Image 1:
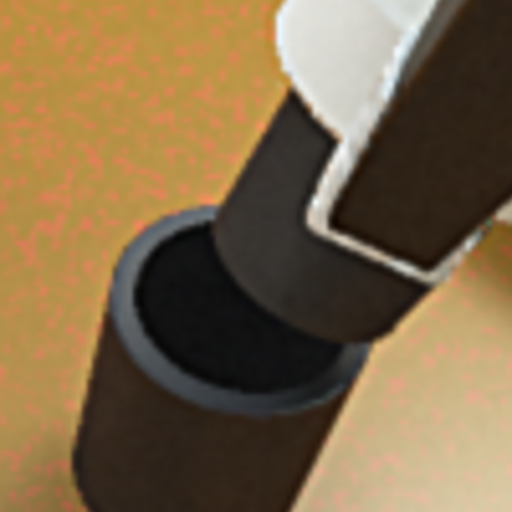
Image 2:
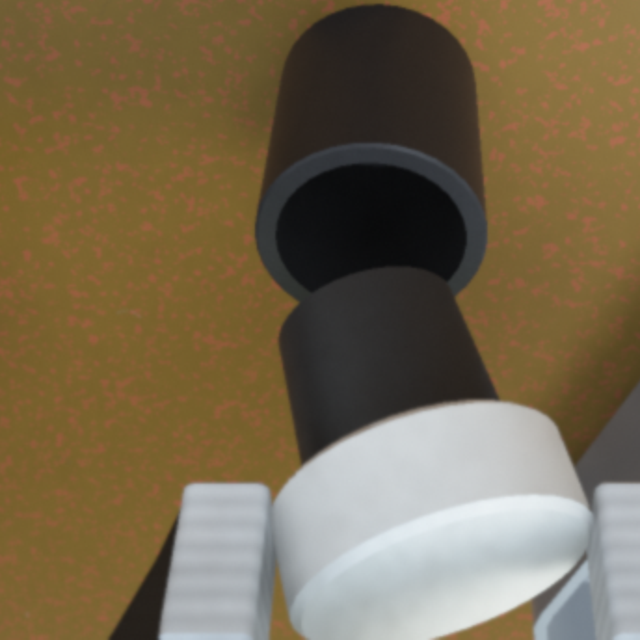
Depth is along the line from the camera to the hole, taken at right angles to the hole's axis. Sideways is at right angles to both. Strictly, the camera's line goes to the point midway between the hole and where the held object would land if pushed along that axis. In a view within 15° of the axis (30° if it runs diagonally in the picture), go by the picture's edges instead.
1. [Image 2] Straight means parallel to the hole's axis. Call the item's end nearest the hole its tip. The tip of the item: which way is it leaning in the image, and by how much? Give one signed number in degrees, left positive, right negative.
16.9°
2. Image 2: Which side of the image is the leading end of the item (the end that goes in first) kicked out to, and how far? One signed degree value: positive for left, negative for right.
16.9°
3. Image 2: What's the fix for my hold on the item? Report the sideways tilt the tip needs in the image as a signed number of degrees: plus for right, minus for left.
16.9°
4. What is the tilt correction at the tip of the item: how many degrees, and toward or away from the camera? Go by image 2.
12.1° away from the camera
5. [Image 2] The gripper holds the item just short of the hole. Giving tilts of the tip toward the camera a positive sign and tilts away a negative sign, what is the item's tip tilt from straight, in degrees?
+12.1°
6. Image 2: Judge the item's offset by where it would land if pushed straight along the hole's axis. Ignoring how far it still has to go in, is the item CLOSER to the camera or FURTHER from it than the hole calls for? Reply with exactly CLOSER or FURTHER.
FURTHER
